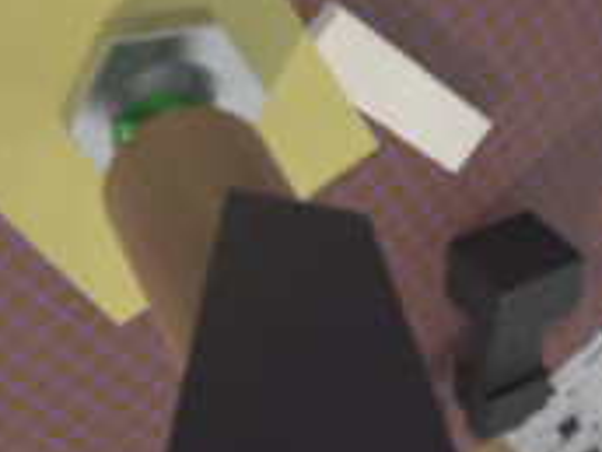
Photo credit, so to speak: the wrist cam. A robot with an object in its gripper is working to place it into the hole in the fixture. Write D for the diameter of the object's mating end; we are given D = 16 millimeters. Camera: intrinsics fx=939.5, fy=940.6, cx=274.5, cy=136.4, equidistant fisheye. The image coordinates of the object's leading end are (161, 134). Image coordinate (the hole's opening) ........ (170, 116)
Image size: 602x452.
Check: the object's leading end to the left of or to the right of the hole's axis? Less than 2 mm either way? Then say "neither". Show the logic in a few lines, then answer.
Tip at (161, 134), hole at (170, 116)
Gap along the axis ≈ 5.9 mm
Pushed straight in, it lands at (152, 115)
Its miss has a component of 15.7 px left
Scale that way ≈ 6.37 px/mm
Offset = 15.7 / 6.37 = 2.5 mm
So: Left

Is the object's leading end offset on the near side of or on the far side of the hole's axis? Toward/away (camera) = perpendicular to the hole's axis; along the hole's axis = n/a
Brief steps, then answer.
Tip at (161, 134), hole at (170, 116)
Gap along the axis ≈ 5.9 mm
Pushed straight in, it lands at (152, 115)
Its miss has a component of 8.0 px to the near side
Scale that way ≈ 5.36 px/mm
Offset = 8.0 / 5.36 = 1.5 mm
So: Near side

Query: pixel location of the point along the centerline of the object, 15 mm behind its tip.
(188, 184)

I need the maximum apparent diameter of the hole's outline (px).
104

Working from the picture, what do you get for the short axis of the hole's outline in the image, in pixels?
87

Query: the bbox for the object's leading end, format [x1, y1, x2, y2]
[114, 91, 207, 176]

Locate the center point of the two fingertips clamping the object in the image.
(268, 304)

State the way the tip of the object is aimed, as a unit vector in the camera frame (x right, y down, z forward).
[-0.34, -0.46, 0.82]

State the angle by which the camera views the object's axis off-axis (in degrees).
31

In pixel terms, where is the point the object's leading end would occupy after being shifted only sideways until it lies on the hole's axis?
(179, 135)
